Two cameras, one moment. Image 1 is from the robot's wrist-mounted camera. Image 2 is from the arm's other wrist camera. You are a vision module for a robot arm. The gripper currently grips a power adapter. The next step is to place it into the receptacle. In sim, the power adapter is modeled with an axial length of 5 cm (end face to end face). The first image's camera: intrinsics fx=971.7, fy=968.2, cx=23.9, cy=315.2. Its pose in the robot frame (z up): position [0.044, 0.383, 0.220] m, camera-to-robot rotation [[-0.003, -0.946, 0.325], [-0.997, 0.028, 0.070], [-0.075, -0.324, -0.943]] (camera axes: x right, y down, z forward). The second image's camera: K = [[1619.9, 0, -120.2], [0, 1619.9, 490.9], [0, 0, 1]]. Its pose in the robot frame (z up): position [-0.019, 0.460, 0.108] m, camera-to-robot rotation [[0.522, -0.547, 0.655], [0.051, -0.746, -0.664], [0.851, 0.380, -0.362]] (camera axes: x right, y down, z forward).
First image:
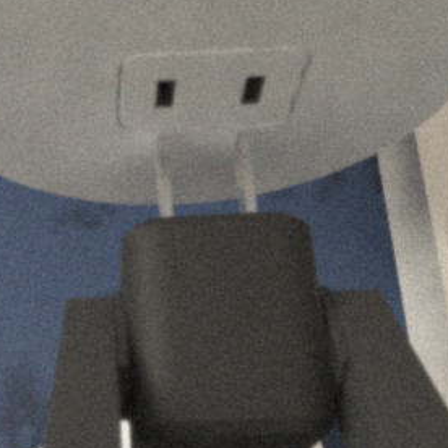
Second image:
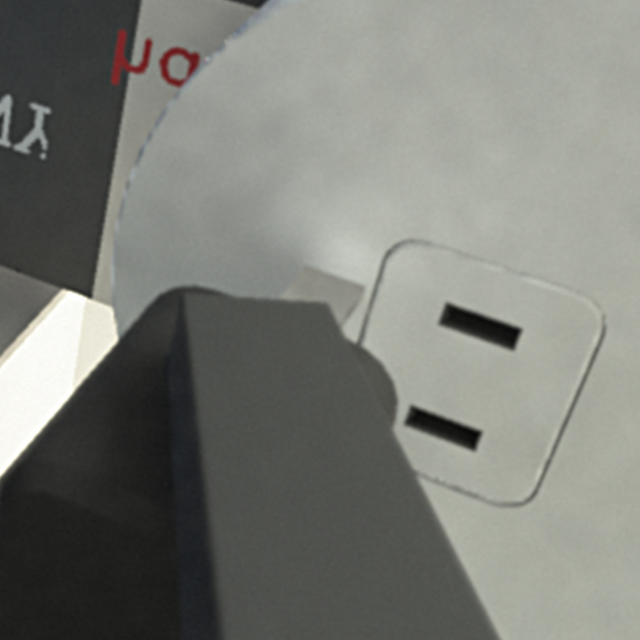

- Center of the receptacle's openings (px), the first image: (208, 92)
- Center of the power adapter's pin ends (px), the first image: (200, 142)
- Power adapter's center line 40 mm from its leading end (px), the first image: (222, 382)
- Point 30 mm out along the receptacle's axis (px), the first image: (223, 282)
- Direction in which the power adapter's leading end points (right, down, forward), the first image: [-0.02, -0.95, 0.32]
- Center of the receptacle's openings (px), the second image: (460, 378)
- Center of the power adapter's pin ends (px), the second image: (321, 331)
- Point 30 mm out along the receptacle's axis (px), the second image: (361, 551)
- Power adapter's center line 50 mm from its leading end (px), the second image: (105, 631)
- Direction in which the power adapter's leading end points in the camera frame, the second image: [0.53, -0.56, 0.64]
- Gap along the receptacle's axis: 0 mm
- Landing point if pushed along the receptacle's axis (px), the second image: (322, 329)
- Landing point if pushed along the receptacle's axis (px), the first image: (200, 140)
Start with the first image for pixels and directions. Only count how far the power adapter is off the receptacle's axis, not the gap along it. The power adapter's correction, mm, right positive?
2 mm
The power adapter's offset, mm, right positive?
-2 mm
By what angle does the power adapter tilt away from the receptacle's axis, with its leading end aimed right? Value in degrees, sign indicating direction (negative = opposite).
-1.1
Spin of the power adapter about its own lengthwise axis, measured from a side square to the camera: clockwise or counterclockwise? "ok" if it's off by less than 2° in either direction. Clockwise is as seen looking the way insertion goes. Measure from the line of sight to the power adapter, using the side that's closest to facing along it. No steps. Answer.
Clockwise
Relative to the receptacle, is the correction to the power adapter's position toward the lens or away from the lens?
Toward the lens
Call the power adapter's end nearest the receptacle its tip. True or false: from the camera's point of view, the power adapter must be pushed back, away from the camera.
False
